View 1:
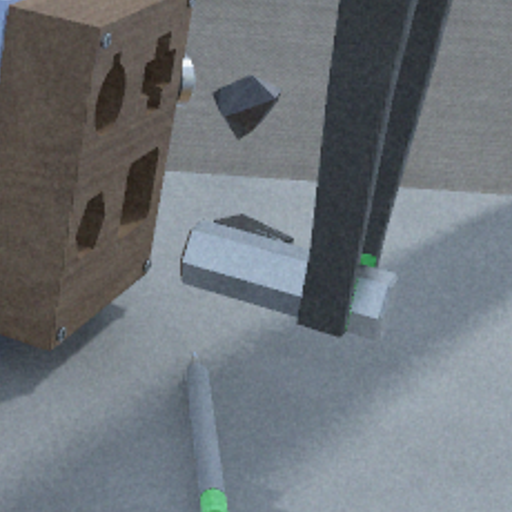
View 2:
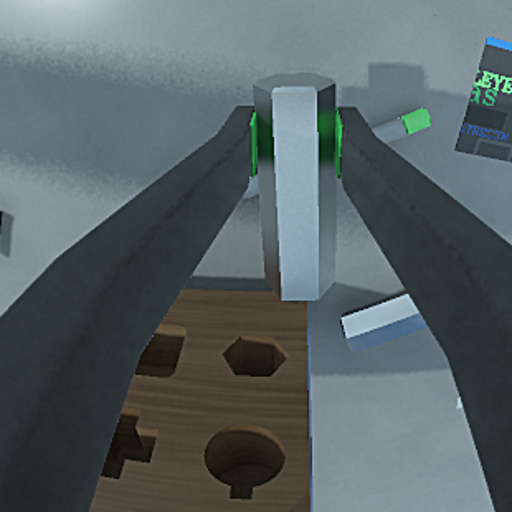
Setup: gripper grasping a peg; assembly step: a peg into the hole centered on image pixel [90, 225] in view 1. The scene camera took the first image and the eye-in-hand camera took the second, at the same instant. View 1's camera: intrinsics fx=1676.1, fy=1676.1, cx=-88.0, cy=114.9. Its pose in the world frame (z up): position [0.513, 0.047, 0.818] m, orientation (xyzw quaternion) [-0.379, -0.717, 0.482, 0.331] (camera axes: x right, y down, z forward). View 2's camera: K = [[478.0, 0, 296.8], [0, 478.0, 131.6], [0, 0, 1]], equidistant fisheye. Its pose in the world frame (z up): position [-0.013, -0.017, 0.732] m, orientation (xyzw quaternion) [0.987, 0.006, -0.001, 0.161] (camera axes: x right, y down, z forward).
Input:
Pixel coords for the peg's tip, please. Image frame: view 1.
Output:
(189, 250)
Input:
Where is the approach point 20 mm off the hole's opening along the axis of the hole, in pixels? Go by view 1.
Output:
(140, 240)
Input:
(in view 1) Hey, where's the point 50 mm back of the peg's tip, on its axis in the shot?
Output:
(331, 291)
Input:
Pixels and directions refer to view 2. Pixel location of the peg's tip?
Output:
(300, 284)
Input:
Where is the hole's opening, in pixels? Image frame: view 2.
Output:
(255, 355)
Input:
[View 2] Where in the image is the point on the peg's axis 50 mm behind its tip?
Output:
(296, 144)
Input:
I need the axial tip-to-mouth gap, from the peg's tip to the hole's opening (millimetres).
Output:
44.1 mm
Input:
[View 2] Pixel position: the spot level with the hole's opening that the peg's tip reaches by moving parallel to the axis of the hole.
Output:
(298, 372)
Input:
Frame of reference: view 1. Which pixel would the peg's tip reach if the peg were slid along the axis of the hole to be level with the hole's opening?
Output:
(74, 215)
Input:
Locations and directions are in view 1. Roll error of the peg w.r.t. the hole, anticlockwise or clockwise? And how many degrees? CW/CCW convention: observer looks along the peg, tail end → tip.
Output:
0°
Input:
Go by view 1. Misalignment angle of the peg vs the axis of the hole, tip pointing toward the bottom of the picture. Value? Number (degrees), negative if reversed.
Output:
1
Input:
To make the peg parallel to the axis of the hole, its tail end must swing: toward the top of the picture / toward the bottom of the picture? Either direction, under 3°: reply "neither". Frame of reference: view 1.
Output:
neither
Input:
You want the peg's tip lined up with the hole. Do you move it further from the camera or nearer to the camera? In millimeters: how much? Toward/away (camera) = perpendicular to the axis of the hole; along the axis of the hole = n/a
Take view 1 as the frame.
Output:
further, 19.7 mm
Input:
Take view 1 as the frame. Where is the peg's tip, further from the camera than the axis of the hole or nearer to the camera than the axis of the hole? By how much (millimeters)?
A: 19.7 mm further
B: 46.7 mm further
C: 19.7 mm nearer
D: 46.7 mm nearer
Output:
C
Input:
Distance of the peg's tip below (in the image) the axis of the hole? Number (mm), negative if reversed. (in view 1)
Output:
-1.8
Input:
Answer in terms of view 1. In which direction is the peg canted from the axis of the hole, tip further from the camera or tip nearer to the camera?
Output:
nearer
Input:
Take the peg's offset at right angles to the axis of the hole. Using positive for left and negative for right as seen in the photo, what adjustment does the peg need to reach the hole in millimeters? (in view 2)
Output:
+17.0 mm
